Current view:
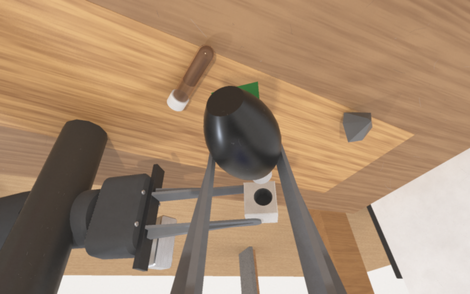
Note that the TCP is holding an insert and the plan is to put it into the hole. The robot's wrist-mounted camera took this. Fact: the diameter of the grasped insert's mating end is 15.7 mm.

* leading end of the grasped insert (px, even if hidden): (261, 174)
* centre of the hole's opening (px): (263, 196)
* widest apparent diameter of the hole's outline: 17 px
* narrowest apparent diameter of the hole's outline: 16 px
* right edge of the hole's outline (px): (271, 196)
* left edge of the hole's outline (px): (254, 197)
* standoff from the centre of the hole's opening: 60 mm
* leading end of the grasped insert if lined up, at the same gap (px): (261, 166)
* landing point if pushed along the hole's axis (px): (263, 203)
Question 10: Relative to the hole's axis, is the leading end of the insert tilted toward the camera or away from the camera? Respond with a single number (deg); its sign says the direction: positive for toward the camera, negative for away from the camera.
-1.3
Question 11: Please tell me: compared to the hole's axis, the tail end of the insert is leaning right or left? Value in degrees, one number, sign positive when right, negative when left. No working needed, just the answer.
-10.6
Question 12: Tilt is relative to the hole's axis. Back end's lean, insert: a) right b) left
b
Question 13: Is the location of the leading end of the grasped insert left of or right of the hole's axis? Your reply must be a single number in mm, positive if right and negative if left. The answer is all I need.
0
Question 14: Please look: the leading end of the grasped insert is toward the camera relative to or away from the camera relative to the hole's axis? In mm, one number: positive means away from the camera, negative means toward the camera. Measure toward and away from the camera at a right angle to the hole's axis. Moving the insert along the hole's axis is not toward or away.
-7
